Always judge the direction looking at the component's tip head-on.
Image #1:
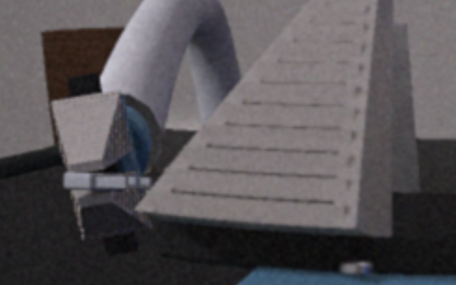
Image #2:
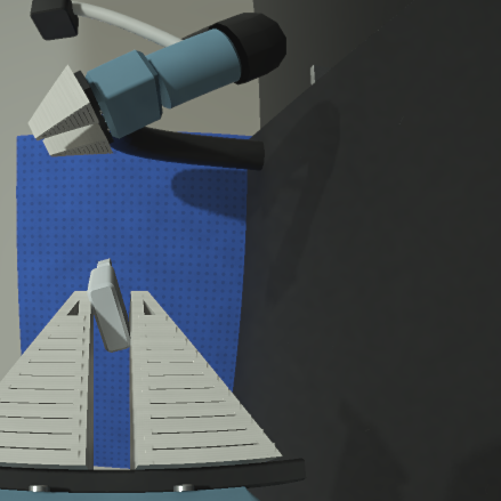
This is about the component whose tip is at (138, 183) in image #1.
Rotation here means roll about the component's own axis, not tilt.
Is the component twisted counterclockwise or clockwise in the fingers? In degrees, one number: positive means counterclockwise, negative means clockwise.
-16
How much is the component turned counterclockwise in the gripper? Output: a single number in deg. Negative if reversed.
-16
